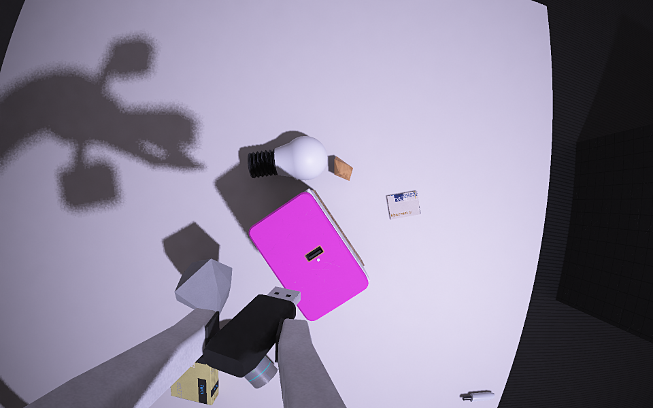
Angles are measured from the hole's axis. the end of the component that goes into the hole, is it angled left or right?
right
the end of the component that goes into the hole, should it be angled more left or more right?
left
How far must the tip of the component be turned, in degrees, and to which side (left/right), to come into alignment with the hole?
17 degrees, left
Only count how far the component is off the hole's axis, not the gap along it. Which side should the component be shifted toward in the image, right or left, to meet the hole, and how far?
Right, 7 mm
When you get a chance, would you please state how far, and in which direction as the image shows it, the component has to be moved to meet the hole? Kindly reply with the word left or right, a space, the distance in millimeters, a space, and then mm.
right 7 mm
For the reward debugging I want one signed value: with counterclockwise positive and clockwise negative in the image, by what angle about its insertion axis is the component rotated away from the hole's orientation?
-38°
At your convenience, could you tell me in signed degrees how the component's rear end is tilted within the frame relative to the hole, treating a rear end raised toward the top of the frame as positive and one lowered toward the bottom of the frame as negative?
-13°
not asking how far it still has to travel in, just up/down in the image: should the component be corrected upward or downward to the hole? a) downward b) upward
b
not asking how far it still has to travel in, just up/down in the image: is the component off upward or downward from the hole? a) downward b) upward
a
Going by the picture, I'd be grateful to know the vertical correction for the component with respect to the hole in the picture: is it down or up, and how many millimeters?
Up, 4 mm
